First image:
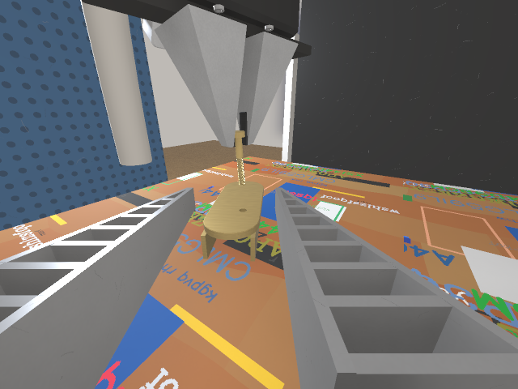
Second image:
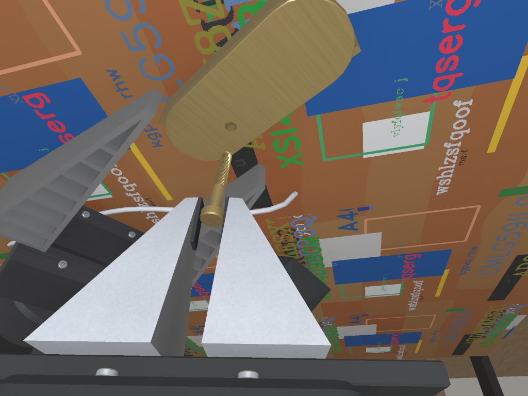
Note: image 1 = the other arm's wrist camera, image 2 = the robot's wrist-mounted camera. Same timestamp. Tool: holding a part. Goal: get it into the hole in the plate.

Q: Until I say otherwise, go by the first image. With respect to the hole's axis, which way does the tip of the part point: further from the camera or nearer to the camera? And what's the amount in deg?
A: further, 1°
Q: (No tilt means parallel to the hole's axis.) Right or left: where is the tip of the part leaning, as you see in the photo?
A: right
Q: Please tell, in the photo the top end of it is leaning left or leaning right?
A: left
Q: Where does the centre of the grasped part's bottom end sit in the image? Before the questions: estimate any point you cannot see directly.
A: (242, 184)
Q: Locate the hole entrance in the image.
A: (243, 210)
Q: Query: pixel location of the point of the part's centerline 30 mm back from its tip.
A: (238, 142)
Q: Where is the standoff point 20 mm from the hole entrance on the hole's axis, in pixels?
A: (242, 185)
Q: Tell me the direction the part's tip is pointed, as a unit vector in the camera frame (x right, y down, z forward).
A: [0.05, 0.91, 0.41]
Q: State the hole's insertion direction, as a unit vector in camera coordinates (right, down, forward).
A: [-0.01, 0.92, 0.38]
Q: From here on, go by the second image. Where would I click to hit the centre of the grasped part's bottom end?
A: (226, 155)
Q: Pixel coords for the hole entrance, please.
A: (231, 126)
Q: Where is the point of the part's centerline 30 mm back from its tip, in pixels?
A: (215, 205)
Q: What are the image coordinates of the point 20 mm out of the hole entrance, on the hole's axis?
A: (227, 153)
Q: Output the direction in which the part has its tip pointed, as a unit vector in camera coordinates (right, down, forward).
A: [0.08, -0.75, 0.66]
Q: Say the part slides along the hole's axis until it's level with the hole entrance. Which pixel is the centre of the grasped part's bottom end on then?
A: (230, 126)
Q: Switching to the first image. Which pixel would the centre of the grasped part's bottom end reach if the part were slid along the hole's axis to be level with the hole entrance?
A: (242, 210)
